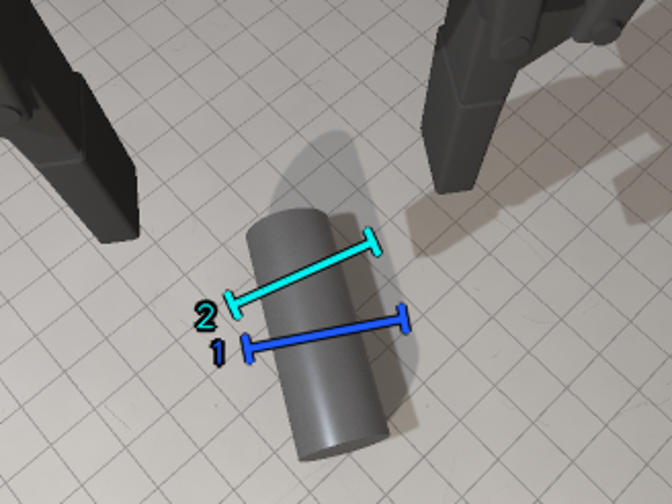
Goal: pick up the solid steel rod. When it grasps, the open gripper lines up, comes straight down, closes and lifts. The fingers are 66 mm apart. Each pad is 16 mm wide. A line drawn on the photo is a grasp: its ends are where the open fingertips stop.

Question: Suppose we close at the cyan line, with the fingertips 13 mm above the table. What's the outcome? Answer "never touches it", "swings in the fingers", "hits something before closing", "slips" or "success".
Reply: swings in the fingers
